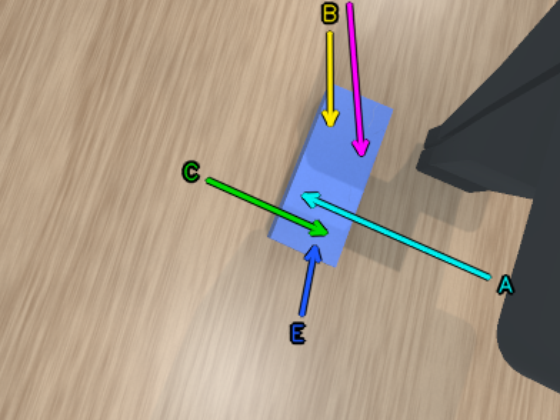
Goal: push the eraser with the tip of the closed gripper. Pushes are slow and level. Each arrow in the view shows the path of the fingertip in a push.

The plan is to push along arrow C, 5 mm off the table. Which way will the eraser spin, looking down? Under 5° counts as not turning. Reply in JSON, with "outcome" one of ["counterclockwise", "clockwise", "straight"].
{"outcome": "counterclockwise"}
